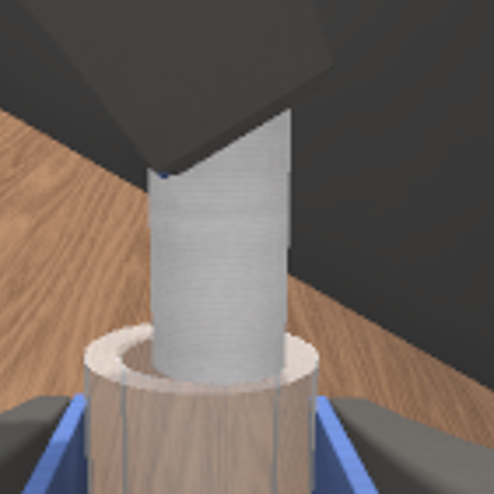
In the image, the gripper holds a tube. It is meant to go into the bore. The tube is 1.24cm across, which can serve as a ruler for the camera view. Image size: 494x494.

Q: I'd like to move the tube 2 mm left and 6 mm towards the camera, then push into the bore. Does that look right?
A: No. That move goes the wrong way. Move the tube 2 mm left and 6 mm away from the camera. Then guide it straight in.
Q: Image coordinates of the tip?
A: [218, 361]
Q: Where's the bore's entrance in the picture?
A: [200, 352]
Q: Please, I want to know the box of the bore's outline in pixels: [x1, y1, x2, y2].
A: [121, 329, 280, 379]
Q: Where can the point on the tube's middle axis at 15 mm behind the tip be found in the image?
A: [218, 202]
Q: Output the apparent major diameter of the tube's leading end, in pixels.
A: 132 px
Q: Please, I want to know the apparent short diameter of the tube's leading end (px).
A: 43 px
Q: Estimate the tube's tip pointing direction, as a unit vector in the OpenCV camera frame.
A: [0.02, 0.97, 0.26]
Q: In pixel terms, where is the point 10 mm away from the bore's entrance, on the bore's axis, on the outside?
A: [201, 255]
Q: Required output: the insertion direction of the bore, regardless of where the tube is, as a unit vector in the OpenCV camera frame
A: [0.01, 0.97, 0.25]
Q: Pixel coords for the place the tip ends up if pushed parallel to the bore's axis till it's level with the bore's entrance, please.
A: [218, 371]
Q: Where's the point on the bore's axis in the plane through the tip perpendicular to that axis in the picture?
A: [200, 342]
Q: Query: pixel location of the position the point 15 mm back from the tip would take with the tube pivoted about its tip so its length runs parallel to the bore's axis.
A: [220, 201]
